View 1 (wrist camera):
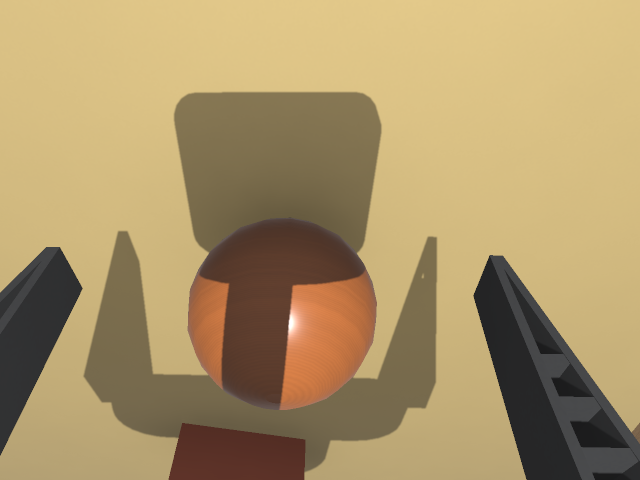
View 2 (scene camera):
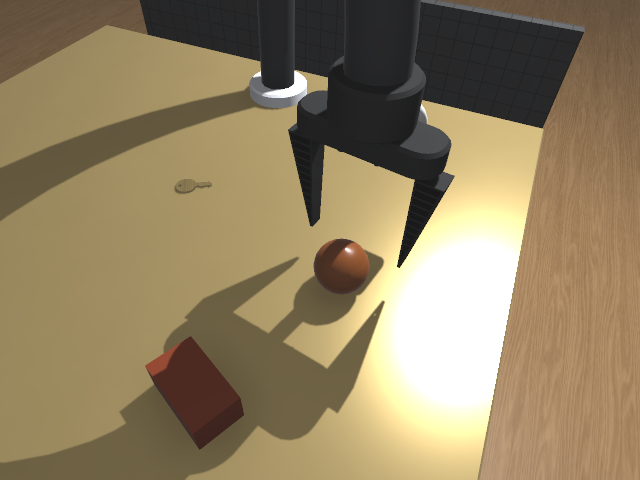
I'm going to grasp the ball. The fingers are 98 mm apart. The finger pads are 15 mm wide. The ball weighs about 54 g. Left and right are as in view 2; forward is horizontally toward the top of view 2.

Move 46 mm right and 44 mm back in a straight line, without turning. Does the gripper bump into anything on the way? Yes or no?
Yes
